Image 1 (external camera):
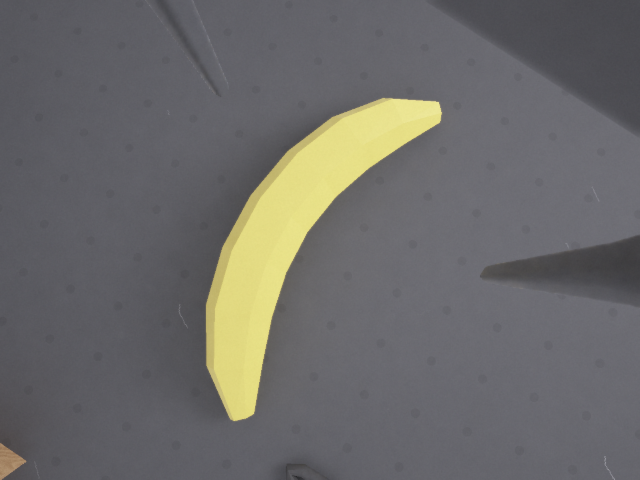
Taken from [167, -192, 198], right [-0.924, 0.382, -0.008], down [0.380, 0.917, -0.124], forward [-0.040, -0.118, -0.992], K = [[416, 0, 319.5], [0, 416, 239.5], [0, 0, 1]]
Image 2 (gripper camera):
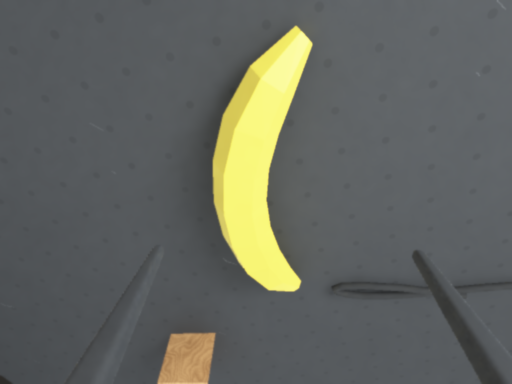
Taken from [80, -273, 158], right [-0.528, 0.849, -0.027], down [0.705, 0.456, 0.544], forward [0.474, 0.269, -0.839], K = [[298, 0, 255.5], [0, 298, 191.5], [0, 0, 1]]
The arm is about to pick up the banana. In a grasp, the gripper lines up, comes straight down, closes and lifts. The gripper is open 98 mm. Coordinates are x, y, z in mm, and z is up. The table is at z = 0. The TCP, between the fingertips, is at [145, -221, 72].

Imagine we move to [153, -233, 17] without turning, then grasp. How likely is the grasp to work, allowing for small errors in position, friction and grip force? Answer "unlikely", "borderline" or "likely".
borderline
